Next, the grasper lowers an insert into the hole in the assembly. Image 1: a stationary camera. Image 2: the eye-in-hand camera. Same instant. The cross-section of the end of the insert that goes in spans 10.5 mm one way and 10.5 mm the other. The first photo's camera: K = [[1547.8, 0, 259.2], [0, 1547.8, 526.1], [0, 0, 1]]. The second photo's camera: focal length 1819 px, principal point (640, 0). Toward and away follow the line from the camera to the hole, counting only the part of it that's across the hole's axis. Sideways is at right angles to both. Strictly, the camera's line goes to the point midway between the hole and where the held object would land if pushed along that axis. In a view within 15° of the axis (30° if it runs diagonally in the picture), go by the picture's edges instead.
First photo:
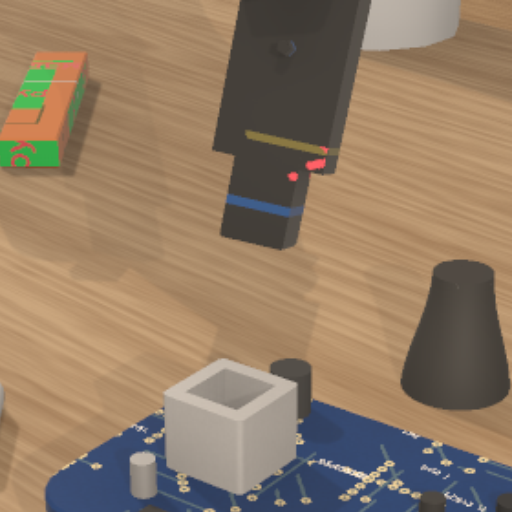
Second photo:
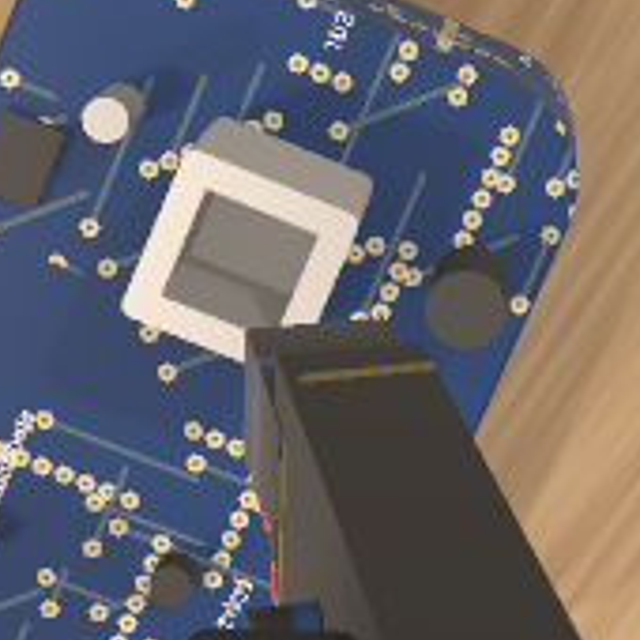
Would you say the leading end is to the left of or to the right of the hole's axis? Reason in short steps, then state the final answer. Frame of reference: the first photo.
Leading end at (258, 241), hole at (230, 388)
Gap along the axis ≈ 22.4 mm
Pushed straight in, it lands at (258, 365)
Its miss has a component of 27.3 px to the right
Scale that way ≈ 5.98 px/mm
Offset = 27.3 / 5.98 = 4.6 mm
Answer: right

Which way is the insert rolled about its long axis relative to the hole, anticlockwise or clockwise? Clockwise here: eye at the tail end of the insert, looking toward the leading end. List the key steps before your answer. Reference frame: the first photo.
Across its leading end, its midline runs from (229, 234) to (287, 248)
Matched to the hole, that would run from (233, 234) to (283, 248)
So it's rolled about 21° anticlockwise
Answer: anticlockwise

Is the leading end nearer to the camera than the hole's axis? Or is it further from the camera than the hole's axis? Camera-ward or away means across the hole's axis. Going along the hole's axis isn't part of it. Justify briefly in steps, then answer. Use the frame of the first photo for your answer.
The first photo: leading end at (258, 241), hole at (230, 388)
The second photo: leading end at (312, 382), hole at (240, 265)
Let g be the gap along the axis, d the offset away from the first photo's camera, and s the offset to the right in the first photo
s ≈ 4.6 mm
In the first photo it looks 23.7 mm out along the axis: 0.89 g + 0.46 d = 23.7
In the second photo it looks 5.1 mm out along the axis: 0.33 g - 0.65 d + 0.68 s = 5.1
Solving: g = 22.3 mm, d = 8.3 mm
Answer: further

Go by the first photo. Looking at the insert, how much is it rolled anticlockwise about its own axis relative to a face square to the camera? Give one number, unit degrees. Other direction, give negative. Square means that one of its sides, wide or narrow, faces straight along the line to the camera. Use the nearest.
-13

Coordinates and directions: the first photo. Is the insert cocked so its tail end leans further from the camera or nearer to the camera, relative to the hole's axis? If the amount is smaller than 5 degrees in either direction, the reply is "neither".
further

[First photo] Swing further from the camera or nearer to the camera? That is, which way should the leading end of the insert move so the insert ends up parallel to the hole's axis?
further
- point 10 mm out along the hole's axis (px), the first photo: (230, 333)
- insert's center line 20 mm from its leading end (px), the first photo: (283, 116)
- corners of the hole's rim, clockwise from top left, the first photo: (185, 391), (224, 368), (276, 385), (237, 410)
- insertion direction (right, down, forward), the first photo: [0.00, 0.84, 0.54]
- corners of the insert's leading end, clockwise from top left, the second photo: (248, 328), (378, 317), (373, 433), (245, 447)
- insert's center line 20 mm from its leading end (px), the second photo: (367, 520)
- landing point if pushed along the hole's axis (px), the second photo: (345, 291)
